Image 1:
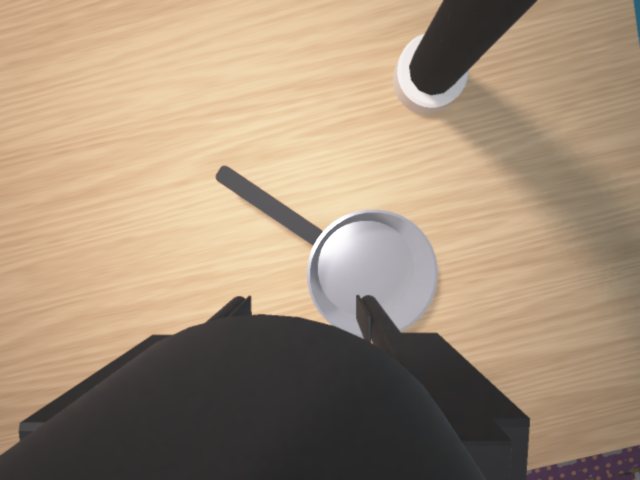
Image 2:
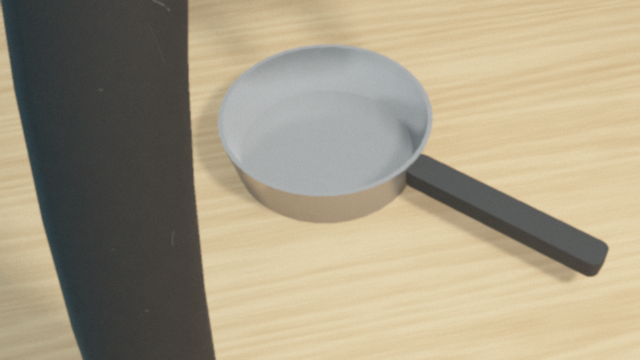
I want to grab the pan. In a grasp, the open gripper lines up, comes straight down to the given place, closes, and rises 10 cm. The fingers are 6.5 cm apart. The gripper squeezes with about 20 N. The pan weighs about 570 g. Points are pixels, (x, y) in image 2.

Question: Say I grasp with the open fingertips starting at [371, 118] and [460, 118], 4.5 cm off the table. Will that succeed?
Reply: No.
